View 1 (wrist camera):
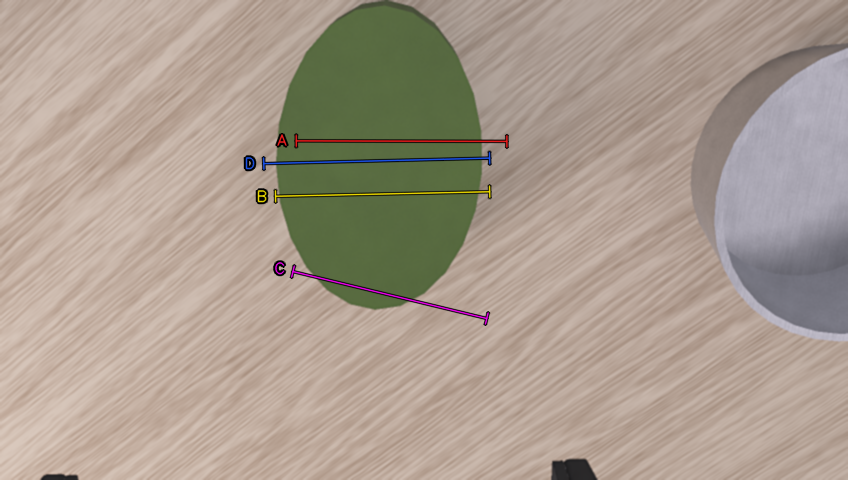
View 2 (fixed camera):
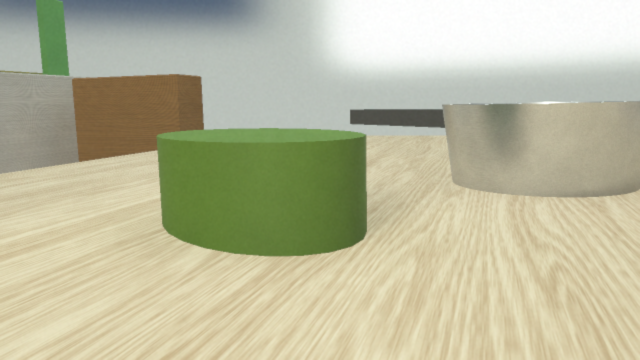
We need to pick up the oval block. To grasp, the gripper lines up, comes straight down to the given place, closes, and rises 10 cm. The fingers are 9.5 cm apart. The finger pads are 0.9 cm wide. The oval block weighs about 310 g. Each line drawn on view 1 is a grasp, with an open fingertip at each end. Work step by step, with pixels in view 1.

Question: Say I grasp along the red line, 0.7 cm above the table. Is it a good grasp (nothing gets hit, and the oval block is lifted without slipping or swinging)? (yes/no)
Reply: Open fingertips: (296, 140) and (506, 141)
Way in: a finger hits the oval block at (283, 149).
Answer: no
